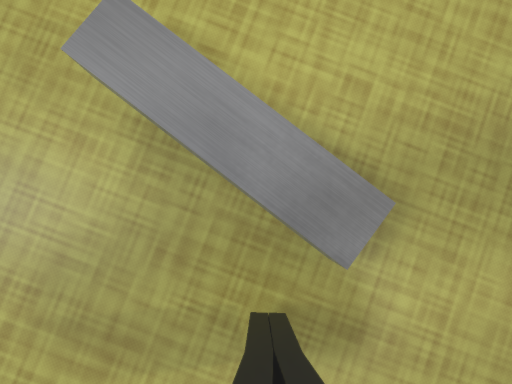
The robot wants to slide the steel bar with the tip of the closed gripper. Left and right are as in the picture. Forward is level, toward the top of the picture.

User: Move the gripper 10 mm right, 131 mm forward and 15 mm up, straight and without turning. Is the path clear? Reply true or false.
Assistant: false

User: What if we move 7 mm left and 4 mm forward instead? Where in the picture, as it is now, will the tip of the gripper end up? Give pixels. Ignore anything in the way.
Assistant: [249, 330]
